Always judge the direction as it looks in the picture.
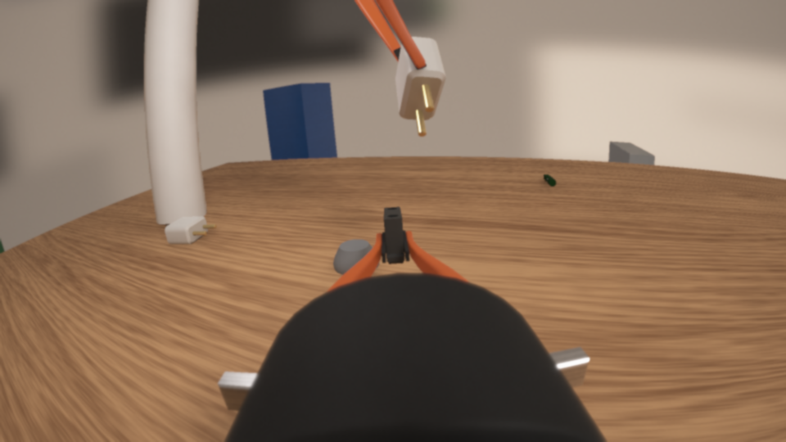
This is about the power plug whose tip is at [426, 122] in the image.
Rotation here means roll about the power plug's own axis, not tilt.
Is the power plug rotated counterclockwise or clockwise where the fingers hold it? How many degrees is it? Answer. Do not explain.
14 degrees clockwise
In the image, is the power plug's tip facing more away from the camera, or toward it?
toward
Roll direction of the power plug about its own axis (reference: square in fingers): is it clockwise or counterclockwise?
clockwise
